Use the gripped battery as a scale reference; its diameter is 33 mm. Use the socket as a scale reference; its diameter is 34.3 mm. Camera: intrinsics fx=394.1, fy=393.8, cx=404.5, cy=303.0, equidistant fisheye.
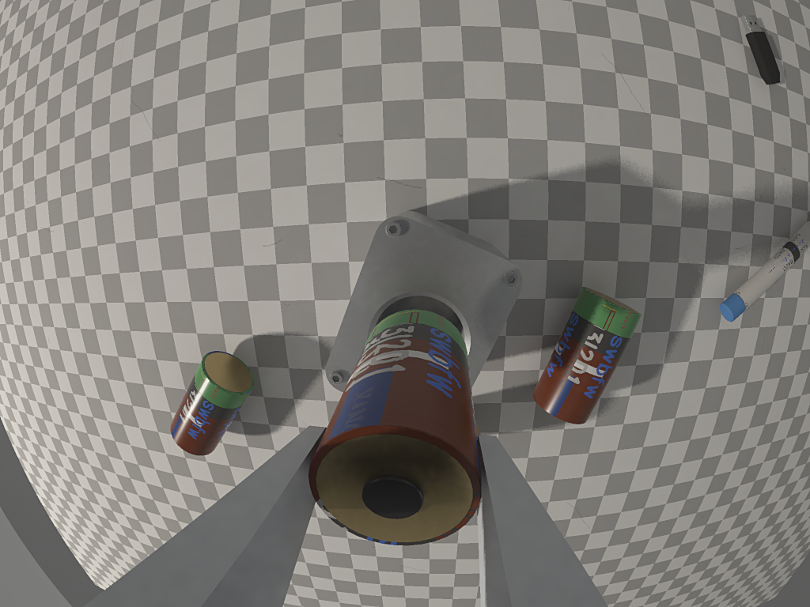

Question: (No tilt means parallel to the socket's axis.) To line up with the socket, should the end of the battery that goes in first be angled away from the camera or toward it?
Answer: away
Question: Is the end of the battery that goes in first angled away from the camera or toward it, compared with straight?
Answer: toward
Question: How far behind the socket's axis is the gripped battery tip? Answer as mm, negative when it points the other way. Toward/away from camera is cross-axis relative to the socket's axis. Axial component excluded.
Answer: -2.0
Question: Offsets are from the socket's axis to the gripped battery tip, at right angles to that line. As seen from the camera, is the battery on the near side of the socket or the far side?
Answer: near
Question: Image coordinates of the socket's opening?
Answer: (418, 342)
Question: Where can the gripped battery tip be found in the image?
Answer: (416, 357)
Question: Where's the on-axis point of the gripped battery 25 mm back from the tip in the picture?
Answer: (409, 398)
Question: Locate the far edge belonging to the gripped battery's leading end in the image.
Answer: (409, 400)
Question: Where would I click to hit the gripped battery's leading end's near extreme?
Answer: (423, 309)
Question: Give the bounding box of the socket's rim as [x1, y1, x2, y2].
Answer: [372, 297, 465, 383]
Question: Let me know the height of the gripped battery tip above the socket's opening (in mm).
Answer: 19.4
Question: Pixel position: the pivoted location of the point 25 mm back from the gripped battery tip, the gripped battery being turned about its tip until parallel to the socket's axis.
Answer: (410, 394)
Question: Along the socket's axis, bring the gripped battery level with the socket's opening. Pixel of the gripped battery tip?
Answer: (419, 336)
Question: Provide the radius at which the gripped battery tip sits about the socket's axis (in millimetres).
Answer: 2.0
